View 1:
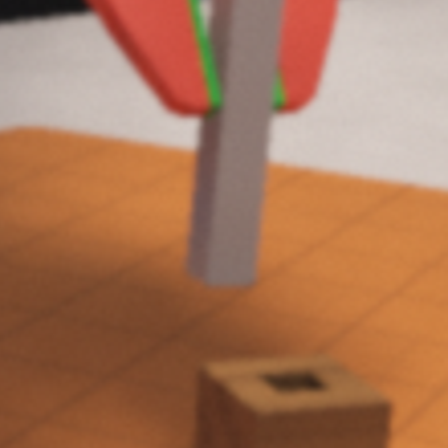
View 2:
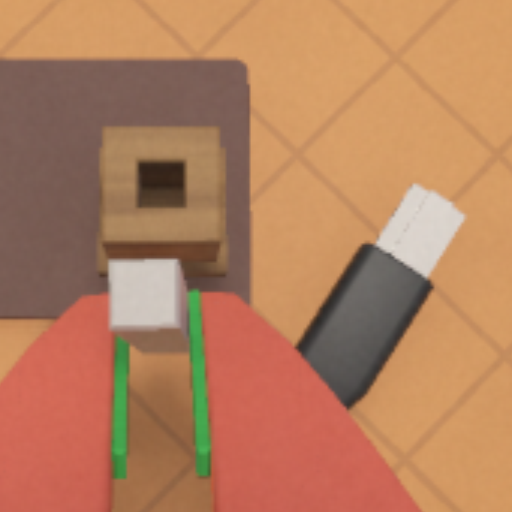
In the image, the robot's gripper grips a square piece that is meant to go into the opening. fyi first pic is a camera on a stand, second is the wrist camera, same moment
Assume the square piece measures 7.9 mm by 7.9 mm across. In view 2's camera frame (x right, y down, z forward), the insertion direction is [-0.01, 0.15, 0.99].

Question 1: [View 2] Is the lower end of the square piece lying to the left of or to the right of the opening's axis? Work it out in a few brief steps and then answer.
Leading end at (167, 329), opening at (161, 183)
Gap along the axis ≈ 7.0 mm
Pushed straight in, it lands at (168, 333)
Its miss has a component of 7.0 px right
Scale that way ≈ 5.93 px/mm
Offset = 7.0 / 5.93 = 1.2 mm
So: right
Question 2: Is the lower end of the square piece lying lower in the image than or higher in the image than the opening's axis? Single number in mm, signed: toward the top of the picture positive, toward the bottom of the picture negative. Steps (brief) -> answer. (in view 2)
Leading end at (167, 329), opening at (161, 183)
Gap along the axis ≈ 7.0 mm
Pushed straight in, it lands at (168, 333)
Its miss has a component of 149.2 px toward the bottom of the picture
Scale that way ≈ 5.88 px/mm
Offset = 149.2 / 5.88 = 25.4 mm
So: -25.4
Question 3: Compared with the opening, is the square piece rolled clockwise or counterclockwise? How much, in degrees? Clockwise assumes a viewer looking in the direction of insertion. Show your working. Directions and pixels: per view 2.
Across its leading end, its midline runs from (146, 330) to (189, 329)
Matched to the opening, that would run from (146, 329) to (189, 329)
So it's rolled about 1° counterclockwise
So: counterclockwise, 1°
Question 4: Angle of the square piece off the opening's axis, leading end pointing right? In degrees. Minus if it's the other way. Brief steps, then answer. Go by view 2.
Leading end at (167, 329)
50 mm back along its center line: (150, 304)
If it were straight, that would be at (166, 297)
The difference has a component of 15.2 px left
At about 8.13 px/mm, that's 15.2 / 8.13 = 1.9 mm
Its rear end leans asin(1.9 / 50) = 2° that way, so its leading end points right
So: 2
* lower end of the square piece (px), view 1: (219, 280)
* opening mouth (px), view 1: (294, 380)
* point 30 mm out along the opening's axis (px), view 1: (312, 168)
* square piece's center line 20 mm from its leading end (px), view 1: (232, 146)
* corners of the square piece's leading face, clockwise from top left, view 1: (188, 274), (231, 273), (250, 286), (207, 287)
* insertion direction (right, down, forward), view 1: [-0.06, 0.94, 0.33]
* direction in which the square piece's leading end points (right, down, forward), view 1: [-0.09, 0.95, 0.30]
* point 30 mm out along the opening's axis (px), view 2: (159, 144)
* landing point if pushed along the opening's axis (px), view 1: (216, 326)
